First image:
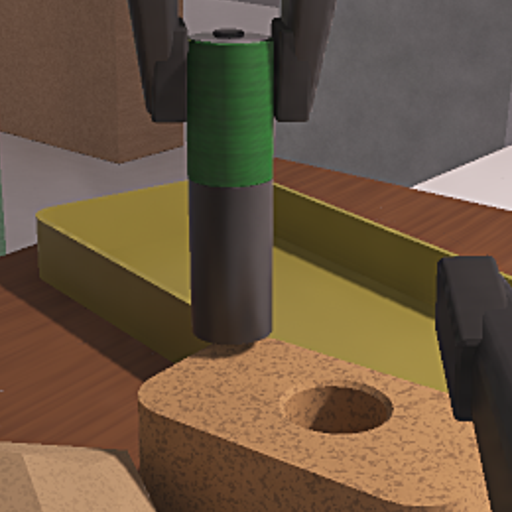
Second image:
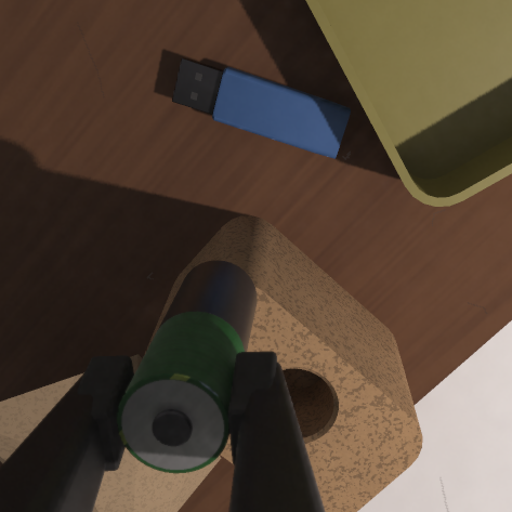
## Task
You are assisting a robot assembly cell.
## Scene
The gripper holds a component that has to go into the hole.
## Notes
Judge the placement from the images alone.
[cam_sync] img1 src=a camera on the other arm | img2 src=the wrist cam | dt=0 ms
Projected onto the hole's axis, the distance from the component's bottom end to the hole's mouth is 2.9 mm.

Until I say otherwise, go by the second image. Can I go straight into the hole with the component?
No. Swing the component's tail end 2° away from the camera, pivoting on its tip. Shift the component 21 mm right and 29 mm away from the camera. Then push it straight in.
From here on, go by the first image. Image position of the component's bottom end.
(232,330)
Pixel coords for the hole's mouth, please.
(335,405)
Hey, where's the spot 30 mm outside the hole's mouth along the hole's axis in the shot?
(343,268)
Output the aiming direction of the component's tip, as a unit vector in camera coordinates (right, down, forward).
[-0.02, 0.94, 0.35]
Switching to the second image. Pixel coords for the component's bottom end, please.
(218,297)
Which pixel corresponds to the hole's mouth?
(293,406)
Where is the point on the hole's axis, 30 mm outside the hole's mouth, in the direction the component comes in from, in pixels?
(293,471)
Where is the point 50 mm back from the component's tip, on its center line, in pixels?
(187,386)
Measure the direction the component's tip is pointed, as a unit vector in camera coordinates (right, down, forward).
[0.00, -0.41, 0.91]
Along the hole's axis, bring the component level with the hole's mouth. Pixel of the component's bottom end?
(220,292)
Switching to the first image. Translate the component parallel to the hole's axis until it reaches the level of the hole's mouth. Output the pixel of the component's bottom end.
(232,342)
